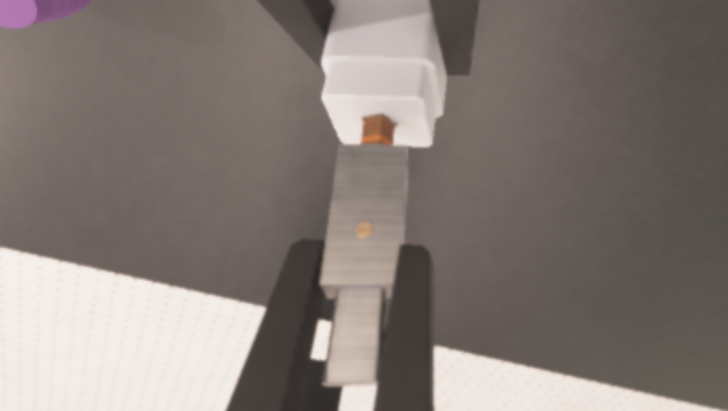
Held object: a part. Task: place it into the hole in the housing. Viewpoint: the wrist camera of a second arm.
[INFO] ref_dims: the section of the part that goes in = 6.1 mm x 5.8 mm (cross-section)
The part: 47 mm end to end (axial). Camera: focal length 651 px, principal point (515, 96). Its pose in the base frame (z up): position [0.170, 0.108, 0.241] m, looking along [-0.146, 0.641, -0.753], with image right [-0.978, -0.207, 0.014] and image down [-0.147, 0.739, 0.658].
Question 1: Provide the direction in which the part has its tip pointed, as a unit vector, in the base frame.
[0.07, -0.26, -0.96]
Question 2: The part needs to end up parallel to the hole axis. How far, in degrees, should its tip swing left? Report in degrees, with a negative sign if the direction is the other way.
-3
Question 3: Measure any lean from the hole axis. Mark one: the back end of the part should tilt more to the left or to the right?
left
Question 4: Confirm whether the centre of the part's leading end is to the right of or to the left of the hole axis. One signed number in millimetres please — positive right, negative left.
-0.3
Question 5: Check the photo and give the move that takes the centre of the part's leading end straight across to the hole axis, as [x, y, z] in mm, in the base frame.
[-0.2, 1.3, -0.4]
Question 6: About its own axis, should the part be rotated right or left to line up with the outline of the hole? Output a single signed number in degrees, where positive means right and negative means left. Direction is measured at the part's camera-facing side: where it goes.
-5
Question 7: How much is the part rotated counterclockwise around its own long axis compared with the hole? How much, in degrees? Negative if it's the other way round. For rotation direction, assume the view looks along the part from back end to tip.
-5
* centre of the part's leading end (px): (378, 122)
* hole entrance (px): (379, 123)
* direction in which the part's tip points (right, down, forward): [-0.03, -0.84, 0.55]
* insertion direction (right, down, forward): [0.03, -0.84, 0.55]
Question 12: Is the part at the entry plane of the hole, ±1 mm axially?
yes
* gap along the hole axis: 0.6 mm
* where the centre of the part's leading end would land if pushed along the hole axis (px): (378, 119)
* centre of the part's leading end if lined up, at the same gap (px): (379, 126)
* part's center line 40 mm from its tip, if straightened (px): (341, 337)
